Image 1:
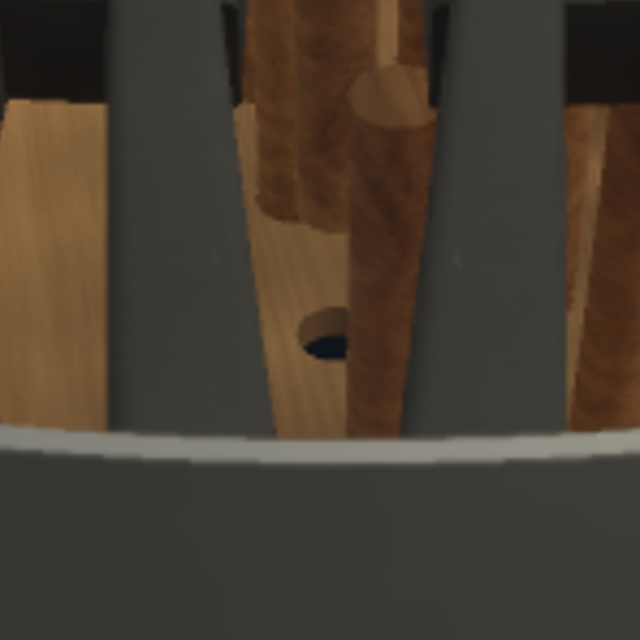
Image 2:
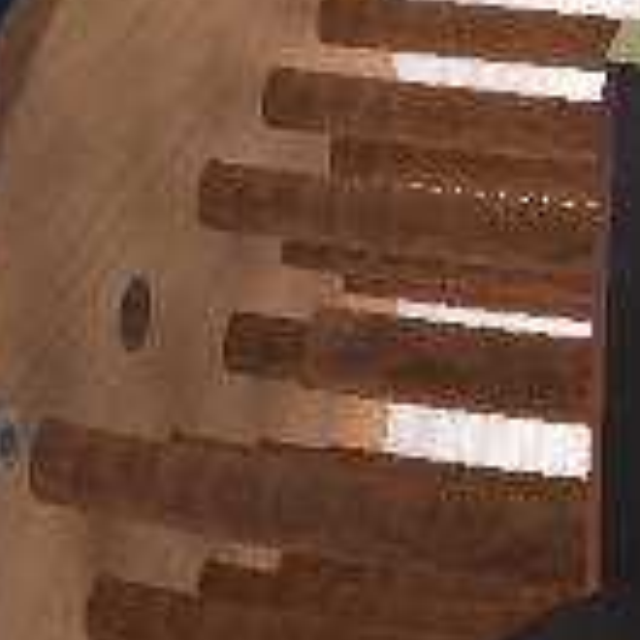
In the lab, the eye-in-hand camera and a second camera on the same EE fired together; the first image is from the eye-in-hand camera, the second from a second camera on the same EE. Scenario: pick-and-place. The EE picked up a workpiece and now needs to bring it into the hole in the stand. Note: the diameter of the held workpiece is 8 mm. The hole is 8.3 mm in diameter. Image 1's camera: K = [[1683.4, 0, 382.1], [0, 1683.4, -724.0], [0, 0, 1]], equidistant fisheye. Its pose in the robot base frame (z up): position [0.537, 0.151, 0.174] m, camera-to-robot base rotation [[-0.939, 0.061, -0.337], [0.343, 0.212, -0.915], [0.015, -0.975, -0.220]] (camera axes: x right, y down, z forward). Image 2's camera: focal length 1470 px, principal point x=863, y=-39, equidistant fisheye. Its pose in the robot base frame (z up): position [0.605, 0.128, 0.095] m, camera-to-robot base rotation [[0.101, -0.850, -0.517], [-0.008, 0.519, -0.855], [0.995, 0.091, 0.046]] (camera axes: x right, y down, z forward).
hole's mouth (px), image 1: x=335, y=334
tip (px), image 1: x=335, y=206
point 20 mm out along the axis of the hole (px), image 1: x=335, y=208
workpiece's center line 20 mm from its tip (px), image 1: x=335, y=59
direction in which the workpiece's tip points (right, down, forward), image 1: [-0.01, 0.98, 0.22]
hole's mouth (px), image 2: x=135, y=314
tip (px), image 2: x=315, y=343
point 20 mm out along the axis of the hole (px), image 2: x=312, y=342
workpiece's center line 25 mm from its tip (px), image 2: x=556, y=373
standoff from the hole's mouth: 20.3 mm
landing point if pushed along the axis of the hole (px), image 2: x=135, y=314
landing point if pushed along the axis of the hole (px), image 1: x=335, y=334
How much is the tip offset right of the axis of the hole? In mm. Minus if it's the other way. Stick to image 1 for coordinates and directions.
0.0
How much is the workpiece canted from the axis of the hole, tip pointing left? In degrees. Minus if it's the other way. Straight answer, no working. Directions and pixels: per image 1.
0
